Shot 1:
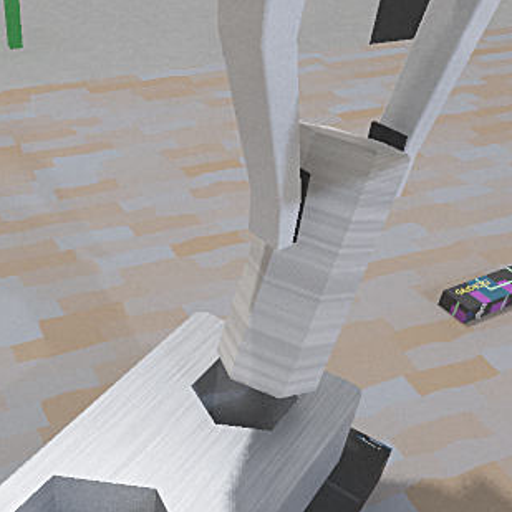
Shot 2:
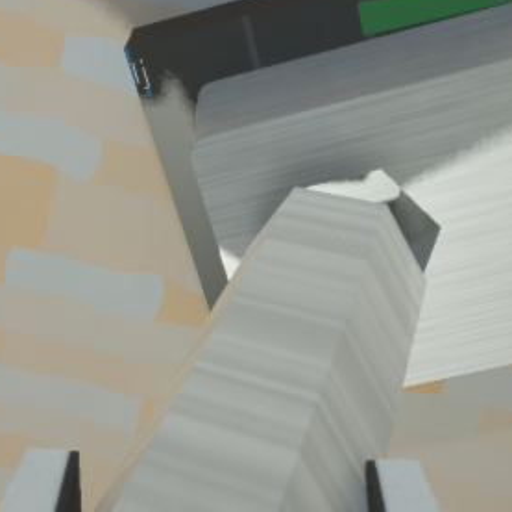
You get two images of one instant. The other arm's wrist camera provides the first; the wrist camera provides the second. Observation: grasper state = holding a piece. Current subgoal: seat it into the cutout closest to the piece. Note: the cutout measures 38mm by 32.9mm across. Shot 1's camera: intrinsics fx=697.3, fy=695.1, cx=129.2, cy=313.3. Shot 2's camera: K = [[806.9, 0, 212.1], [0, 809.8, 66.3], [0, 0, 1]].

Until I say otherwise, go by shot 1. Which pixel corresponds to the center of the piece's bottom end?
(264, 372)
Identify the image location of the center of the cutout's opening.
(244, 391)
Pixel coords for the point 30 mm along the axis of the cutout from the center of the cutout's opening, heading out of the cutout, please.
(256, 328)
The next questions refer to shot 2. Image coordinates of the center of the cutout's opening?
(354, 247)
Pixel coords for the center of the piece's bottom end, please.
(337, 258)
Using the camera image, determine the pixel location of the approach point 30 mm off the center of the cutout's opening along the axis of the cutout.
(377, 333)
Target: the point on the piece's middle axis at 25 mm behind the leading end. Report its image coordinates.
(304, 339)
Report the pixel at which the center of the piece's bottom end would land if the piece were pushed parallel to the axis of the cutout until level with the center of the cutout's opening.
(332, 235)
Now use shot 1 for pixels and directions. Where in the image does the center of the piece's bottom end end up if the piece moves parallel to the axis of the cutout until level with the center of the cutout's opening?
(260, 391)
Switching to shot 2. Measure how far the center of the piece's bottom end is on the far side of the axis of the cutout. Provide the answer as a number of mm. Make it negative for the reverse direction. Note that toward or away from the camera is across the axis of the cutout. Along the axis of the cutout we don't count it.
-4.1
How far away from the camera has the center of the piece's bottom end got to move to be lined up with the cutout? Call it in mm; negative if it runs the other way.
4.1
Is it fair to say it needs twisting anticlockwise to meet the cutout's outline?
Yes
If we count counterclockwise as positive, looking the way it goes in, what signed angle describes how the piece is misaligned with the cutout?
-16.8°
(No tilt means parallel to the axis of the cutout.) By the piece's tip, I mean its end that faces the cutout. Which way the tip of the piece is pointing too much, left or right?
It points too much to the right.
